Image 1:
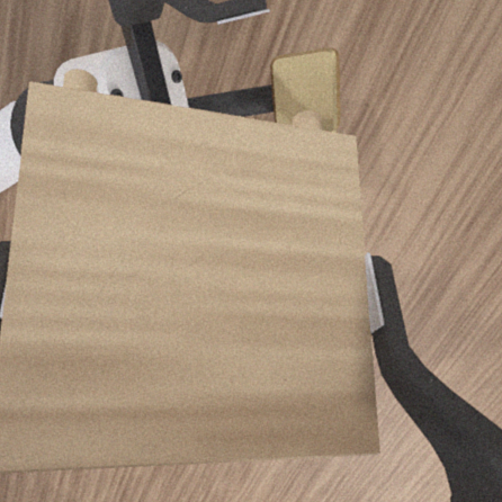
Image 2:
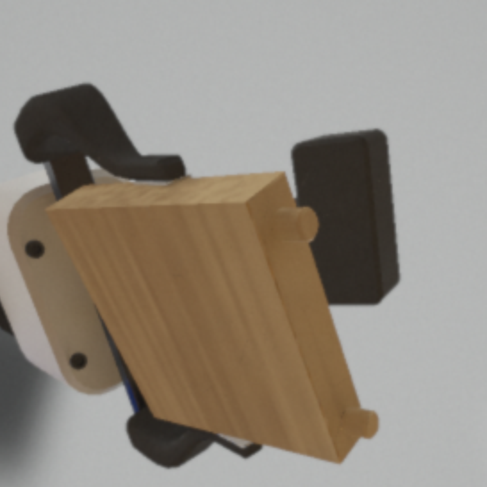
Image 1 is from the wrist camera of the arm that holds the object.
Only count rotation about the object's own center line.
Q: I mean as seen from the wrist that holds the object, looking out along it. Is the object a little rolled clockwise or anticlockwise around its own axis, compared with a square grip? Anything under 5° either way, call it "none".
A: Clockwise
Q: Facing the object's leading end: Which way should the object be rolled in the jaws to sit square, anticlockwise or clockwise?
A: Clockwise
